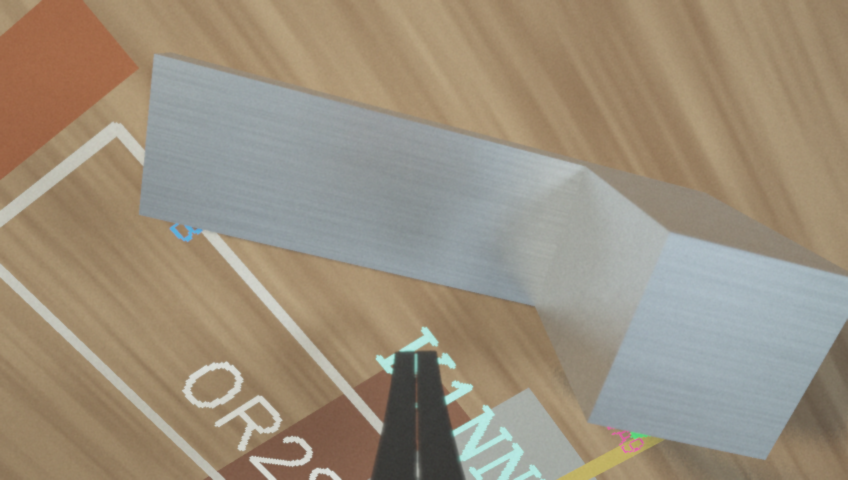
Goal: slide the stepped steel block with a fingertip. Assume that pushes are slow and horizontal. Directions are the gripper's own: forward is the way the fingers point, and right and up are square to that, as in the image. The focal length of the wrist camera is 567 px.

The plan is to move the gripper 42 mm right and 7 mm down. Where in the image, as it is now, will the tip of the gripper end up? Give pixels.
(597, 384)

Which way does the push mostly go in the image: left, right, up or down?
right

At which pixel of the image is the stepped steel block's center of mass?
(556, 253)

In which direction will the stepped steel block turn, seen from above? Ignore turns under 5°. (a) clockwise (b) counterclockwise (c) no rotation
b

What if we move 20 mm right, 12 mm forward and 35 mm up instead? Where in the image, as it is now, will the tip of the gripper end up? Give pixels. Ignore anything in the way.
(503, 194)

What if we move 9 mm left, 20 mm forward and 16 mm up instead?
(377, 263)
